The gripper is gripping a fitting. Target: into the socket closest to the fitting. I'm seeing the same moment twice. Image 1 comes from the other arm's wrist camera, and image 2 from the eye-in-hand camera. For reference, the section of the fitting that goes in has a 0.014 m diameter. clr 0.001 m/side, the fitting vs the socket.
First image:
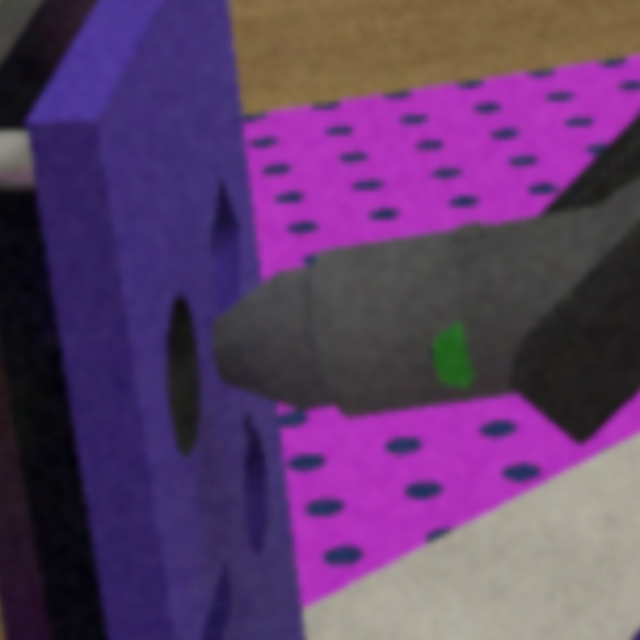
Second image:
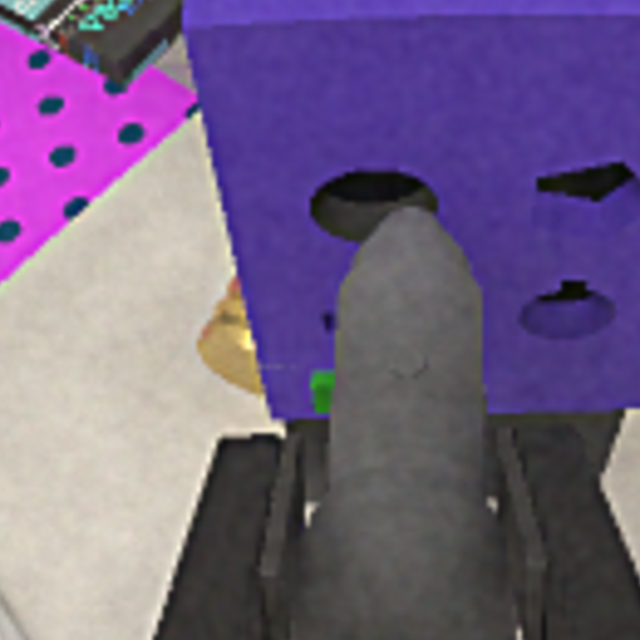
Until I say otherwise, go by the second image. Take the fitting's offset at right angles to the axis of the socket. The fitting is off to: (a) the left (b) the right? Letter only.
b
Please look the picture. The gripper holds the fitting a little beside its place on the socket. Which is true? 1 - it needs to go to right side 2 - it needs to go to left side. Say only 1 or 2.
2
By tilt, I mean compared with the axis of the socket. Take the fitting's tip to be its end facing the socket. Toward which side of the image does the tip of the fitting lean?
Right
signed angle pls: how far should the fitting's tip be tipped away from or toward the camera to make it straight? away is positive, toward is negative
-8°
